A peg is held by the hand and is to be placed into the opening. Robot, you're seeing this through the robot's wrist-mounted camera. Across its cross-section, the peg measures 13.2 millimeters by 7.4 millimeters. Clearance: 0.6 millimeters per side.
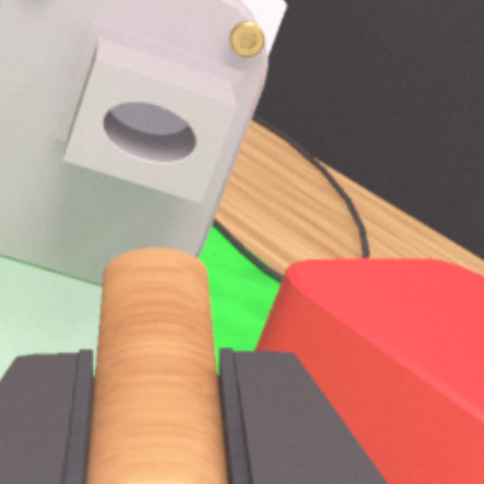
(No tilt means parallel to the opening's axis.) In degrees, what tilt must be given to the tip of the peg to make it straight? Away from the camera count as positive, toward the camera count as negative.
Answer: +3.6°

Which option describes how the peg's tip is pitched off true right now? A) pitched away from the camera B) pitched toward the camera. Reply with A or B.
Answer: B

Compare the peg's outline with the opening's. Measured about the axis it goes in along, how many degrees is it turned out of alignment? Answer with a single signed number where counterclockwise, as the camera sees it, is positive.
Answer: +18.9 degrees

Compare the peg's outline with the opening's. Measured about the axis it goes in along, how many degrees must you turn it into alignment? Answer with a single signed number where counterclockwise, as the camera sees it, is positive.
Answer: -18.9 degrees

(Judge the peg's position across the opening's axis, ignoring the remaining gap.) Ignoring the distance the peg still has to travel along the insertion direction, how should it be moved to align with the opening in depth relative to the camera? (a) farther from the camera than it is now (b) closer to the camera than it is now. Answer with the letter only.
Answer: b
